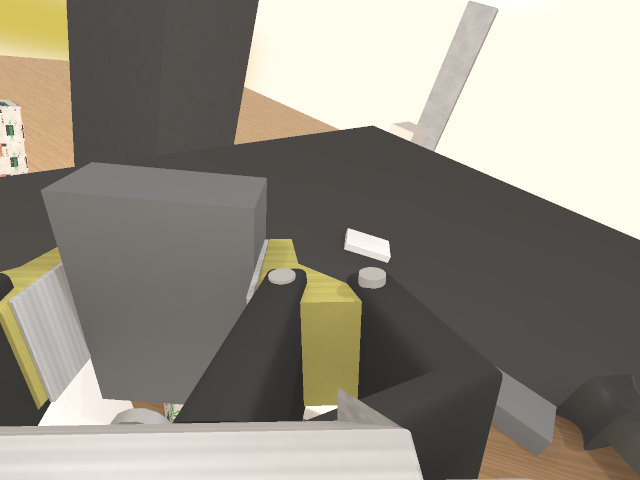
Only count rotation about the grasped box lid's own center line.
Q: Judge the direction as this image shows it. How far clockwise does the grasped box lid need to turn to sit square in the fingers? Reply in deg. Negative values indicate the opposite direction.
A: -6

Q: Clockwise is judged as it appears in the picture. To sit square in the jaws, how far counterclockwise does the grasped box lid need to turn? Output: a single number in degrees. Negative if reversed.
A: 6
